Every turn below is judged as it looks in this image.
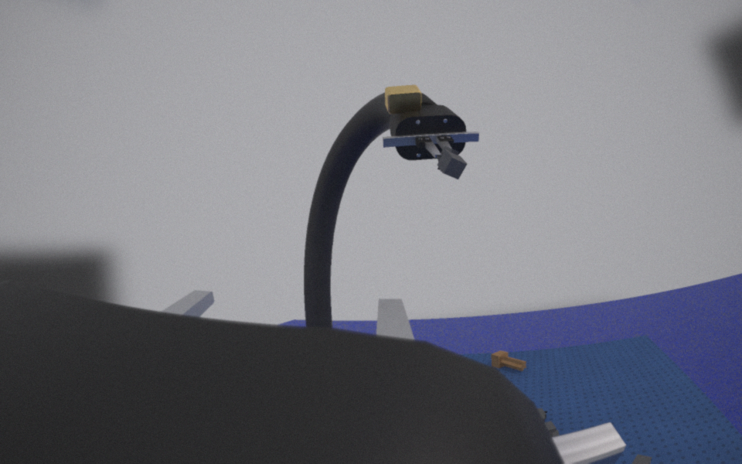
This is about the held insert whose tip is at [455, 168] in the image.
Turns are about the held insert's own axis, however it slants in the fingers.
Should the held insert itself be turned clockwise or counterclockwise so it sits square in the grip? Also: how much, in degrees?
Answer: Counterclockwise, 27.6°
